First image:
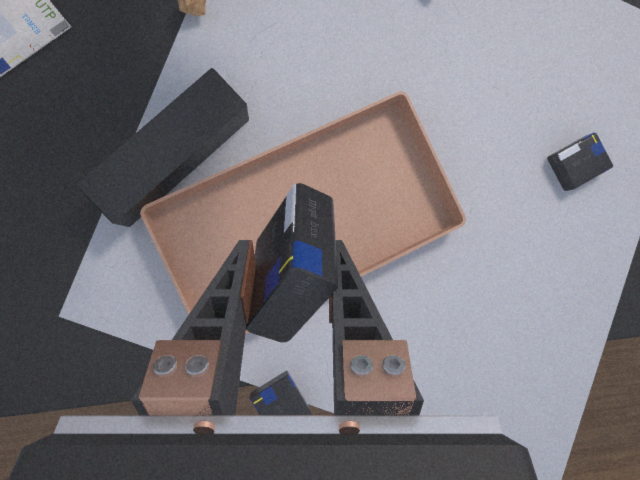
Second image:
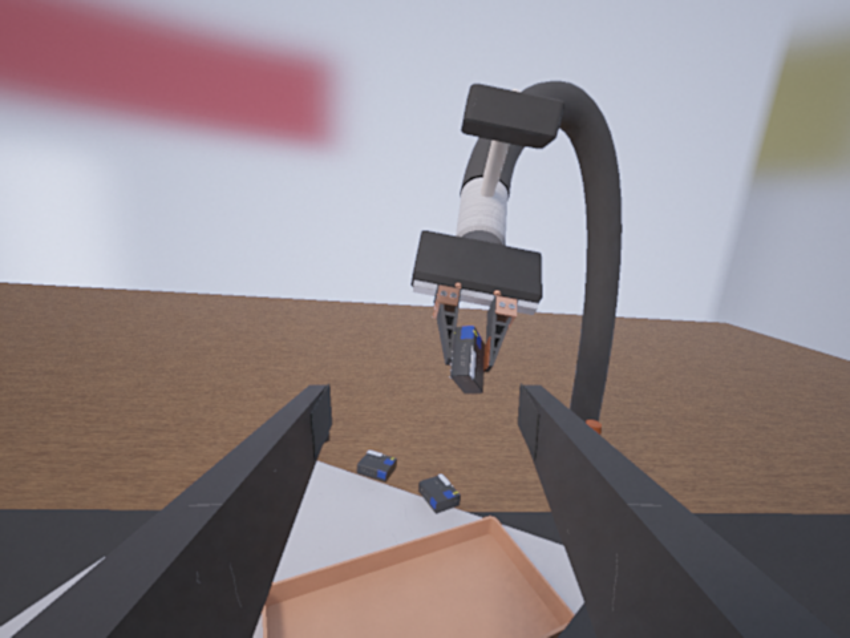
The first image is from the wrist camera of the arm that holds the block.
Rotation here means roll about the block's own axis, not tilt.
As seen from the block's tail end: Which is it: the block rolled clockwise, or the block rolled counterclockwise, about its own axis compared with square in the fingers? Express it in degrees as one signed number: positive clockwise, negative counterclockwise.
30
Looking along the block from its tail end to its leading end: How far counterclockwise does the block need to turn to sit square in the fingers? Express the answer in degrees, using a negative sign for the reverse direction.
30
